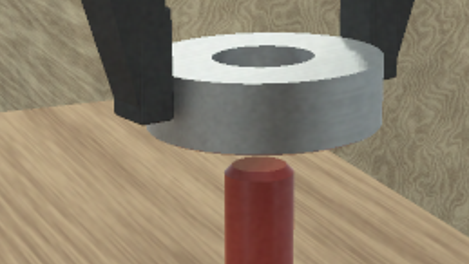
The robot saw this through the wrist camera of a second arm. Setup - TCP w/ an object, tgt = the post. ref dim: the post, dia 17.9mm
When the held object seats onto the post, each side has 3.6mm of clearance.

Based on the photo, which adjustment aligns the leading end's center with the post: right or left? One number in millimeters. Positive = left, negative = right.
0.9
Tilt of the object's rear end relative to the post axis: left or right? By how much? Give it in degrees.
0 degrees
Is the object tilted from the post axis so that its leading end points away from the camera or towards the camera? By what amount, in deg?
0 degrees
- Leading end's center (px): [262, 123]
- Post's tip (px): [259, 164]
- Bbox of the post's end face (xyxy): [232, 156, 286, 171]
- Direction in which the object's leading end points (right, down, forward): [0.04, 0.92, 0.39]
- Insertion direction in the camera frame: [0.03, 0.92, 0.39]
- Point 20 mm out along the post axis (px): [259, 86]
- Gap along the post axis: 11.0 mm
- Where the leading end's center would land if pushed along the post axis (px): [262, 165]
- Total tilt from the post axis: 0 degrees
